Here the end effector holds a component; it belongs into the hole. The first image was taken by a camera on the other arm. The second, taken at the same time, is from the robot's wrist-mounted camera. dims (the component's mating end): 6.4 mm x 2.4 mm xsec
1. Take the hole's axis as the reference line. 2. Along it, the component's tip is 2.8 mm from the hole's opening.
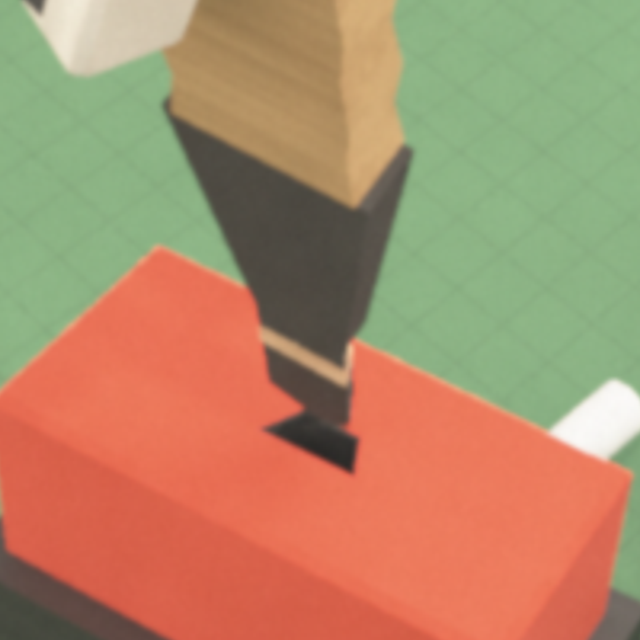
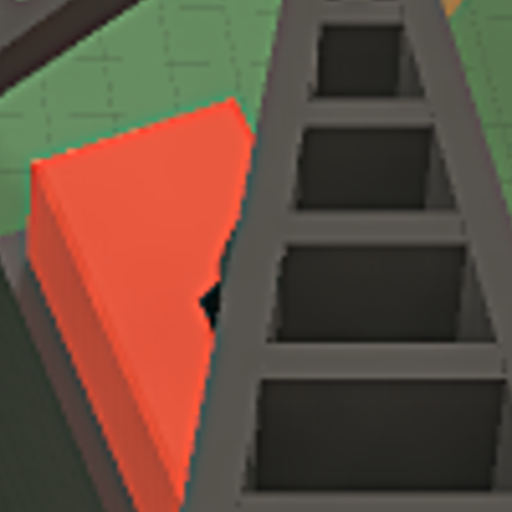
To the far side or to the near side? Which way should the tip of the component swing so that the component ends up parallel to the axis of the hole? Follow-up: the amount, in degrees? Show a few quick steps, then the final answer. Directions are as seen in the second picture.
If it were straight, the component would be seen about 28° from end-on
It's seen about 43° from end-on
Its back end leans 43 - 28 = 15° to the far side, so its tip points to the near side
So: 15° to the far side
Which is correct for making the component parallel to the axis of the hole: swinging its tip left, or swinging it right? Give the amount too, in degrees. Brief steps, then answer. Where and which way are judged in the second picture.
Tip at (229, 302)
10 mm back along its center line: (267, 223)
If it were straight, that would be at (239, 242)
The difference has a component of 23.9 px right
At about 12.9 px/mm, that's 23.9 / 12.9 = 1.9 mm
Its back end leans asin(1.9 / 10) = 11° that way, so its tip points left
So: 11° right
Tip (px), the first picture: (321, 410)
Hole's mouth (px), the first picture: (319, 437)
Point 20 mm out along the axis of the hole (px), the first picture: (327, 222)
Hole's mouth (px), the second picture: (227, 318)
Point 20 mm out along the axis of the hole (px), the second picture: (248, 196)
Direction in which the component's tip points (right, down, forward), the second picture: [-0.23, 0.73, 0.64]
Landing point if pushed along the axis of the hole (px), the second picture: (227, 318)
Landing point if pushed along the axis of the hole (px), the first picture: (320, 437)
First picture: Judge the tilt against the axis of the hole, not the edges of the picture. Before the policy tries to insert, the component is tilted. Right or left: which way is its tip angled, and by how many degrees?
Right, 4 degrees
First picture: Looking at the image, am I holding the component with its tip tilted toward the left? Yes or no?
No
